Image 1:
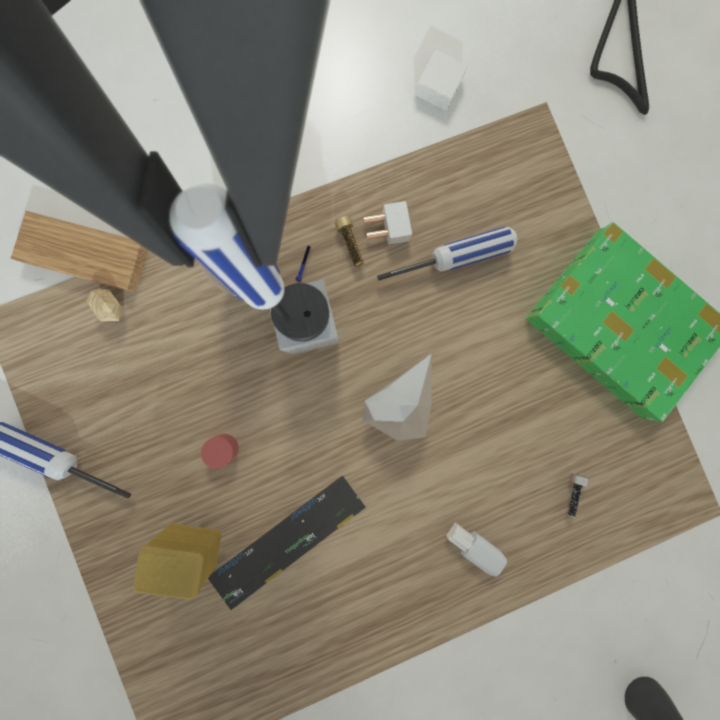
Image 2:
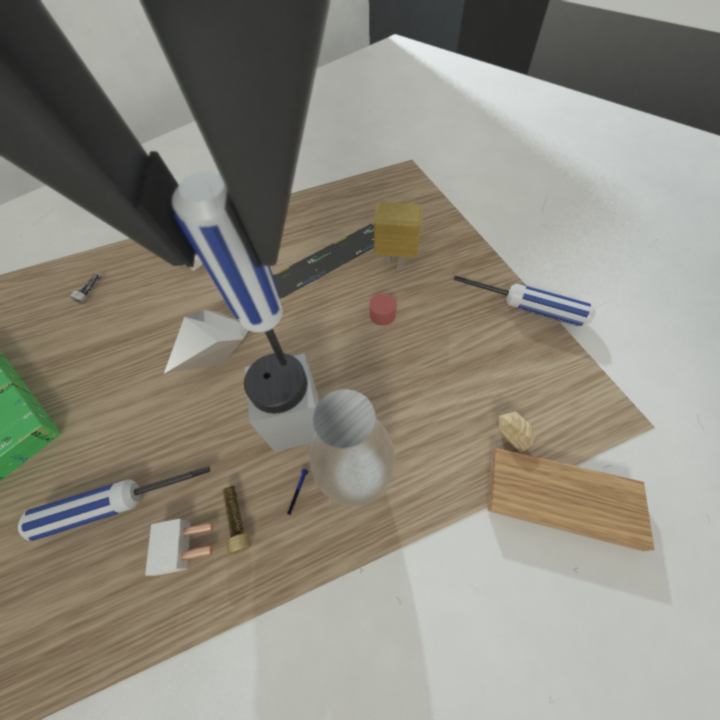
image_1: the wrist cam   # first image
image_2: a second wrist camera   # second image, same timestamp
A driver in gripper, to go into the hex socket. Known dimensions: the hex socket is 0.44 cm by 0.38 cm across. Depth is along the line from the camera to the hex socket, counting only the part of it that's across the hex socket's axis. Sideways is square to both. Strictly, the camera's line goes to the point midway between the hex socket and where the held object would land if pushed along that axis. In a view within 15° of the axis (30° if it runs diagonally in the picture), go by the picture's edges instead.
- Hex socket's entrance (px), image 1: [307, 313]
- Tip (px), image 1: [286, 318]
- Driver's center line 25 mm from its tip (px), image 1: [276, 304]
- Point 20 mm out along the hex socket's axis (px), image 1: [303, 307]
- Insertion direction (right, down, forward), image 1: [-0.04, 0.04, 1.00]
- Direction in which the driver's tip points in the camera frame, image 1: [0.00, 0.14, 0.99]
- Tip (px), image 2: [283, 362]
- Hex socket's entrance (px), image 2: [266, 375]
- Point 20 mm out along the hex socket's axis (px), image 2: [255, 356]
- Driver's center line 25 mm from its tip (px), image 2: [273, 340]
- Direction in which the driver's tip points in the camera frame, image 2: [0.00, 0.43, 0.90]
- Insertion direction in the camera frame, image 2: [0.04, 0.52, 0.85]
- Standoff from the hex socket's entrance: 6.7 mm
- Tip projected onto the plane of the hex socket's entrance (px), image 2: [286, 369]
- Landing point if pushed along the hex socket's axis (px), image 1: [288, 320]

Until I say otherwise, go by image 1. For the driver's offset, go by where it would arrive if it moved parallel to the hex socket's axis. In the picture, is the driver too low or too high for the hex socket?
It's too low in the picture.

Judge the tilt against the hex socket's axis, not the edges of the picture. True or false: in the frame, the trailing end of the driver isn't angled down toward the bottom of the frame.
True

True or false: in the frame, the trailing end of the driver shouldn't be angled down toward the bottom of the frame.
False

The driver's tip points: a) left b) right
b

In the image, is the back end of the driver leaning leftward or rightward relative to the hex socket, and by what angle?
Leftward, 3°

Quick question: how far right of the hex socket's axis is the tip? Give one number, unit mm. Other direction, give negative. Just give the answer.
-10.4

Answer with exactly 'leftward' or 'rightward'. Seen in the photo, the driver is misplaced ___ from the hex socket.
leftward

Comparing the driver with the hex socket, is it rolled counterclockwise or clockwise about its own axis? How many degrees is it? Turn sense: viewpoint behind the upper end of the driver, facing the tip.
Can't tell exactly from this view: somewhere between 32° clockwise and 1° counterclockwise. I'd look again from closer, or from another side.
